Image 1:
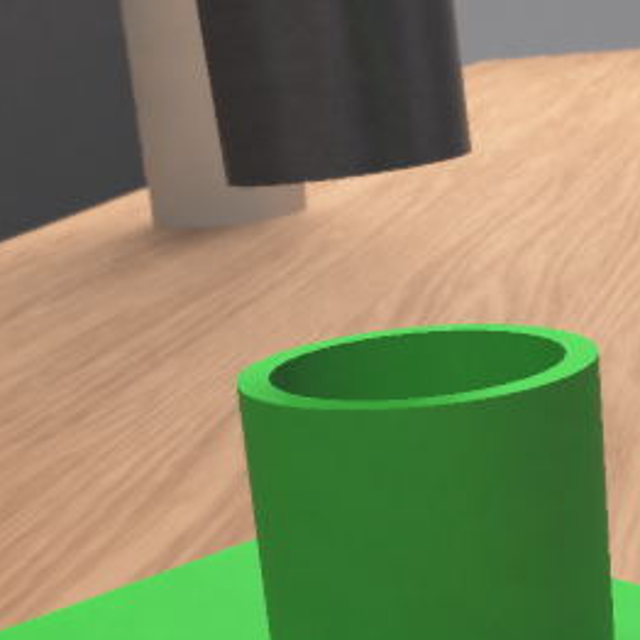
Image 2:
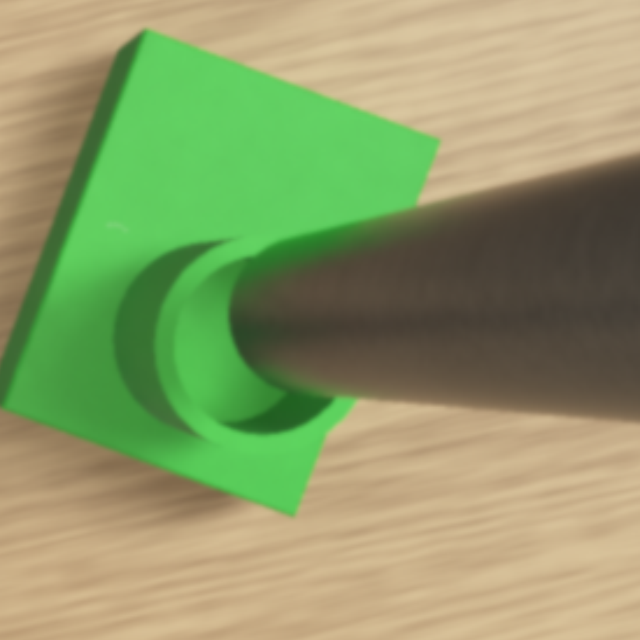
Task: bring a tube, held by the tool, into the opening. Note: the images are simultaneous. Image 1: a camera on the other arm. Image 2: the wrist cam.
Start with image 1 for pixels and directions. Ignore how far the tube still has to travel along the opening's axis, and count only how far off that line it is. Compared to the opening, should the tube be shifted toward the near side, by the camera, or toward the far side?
Toward the near side, 2.2 mm.

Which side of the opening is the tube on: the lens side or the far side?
the far side

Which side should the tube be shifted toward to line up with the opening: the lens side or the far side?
the lens side

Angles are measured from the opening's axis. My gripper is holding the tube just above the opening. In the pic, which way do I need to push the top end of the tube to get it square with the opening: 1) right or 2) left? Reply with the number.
1

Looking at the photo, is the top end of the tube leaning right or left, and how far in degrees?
Left, 2.5°

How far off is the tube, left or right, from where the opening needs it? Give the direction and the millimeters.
4.1 mm left

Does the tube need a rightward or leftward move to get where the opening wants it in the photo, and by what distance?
Rightward, 4.1 mm
